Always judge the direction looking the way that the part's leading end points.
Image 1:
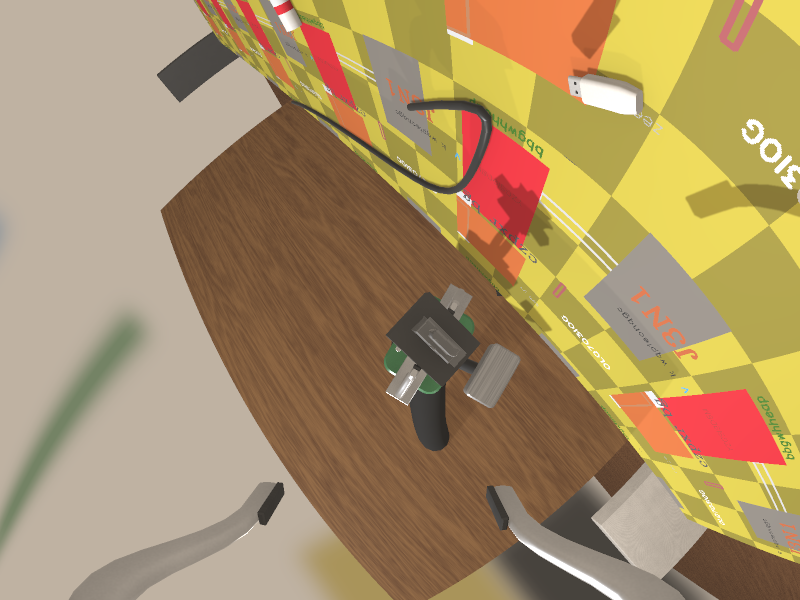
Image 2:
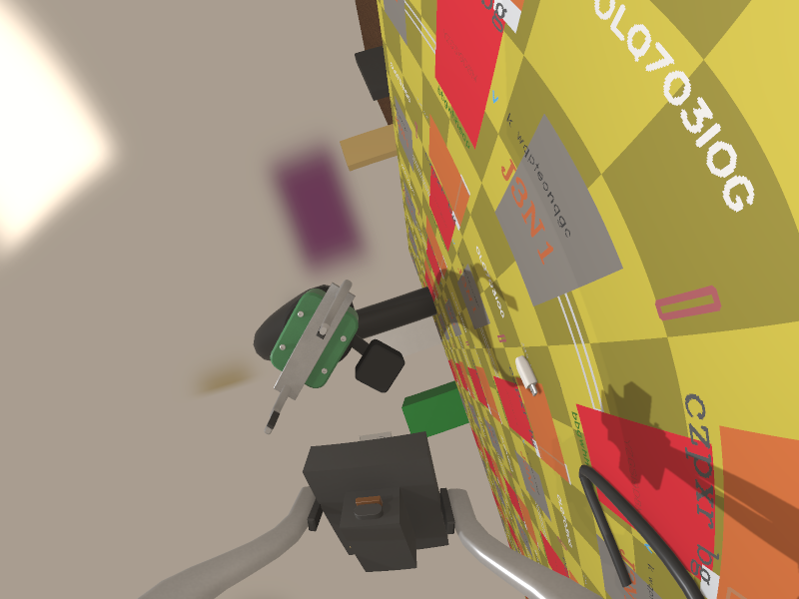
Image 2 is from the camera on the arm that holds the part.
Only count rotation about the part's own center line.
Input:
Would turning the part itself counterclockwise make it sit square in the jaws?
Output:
No

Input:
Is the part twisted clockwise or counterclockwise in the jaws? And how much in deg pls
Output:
Counterclockwise, 12 degrees
